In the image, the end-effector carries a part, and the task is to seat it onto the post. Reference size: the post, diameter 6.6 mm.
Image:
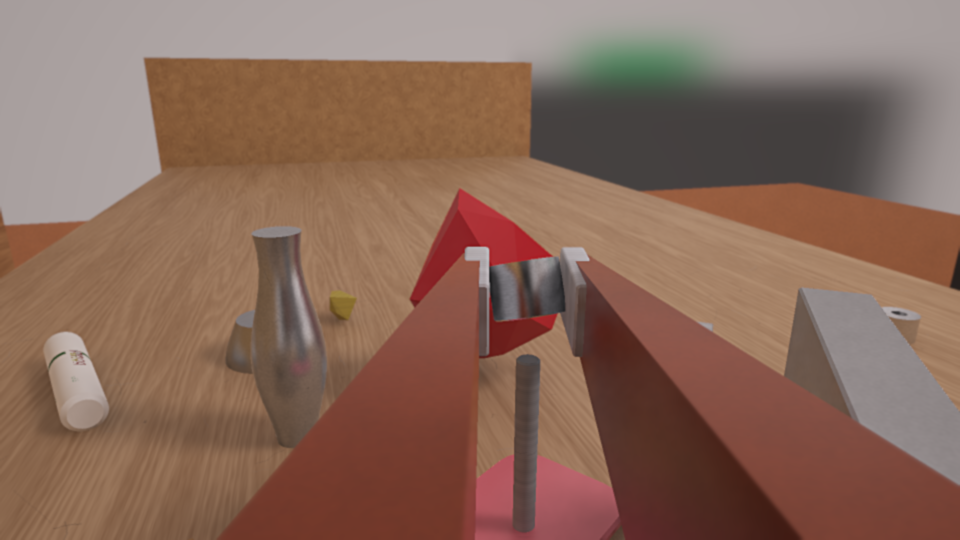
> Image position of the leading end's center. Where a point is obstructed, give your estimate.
(530, 315)
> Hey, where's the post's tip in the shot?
(528, 358)
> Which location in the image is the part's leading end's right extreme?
(567, 310)
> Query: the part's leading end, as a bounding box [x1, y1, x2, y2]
[494, 310, 566, 321]
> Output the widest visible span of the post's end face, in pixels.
21
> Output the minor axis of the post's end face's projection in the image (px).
9
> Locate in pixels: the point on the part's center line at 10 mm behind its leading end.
(524, 277)
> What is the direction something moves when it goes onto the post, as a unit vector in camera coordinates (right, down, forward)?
[0.00, 0.96, 0.30]
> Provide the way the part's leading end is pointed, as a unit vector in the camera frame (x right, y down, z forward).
[0.15, 0.99, -0.02]
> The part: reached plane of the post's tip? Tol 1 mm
No
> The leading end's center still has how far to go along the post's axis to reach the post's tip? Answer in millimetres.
13.8 mm
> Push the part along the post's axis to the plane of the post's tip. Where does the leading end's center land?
(529, 364)
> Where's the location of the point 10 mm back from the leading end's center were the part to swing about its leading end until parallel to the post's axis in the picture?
(531, 278)
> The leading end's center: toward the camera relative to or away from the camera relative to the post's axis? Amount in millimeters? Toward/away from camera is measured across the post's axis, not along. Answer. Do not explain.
3.8 mm toward
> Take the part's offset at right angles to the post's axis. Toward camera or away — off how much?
3.8 mm toward the camera.
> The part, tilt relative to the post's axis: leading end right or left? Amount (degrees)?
10 degrees right
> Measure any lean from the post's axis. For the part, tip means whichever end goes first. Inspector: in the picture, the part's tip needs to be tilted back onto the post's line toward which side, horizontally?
Left
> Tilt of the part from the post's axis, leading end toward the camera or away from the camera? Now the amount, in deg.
18 degrees toward
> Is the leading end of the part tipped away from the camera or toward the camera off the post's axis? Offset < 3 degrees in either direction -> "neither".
Toward
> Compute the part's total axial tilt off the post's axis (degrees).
20
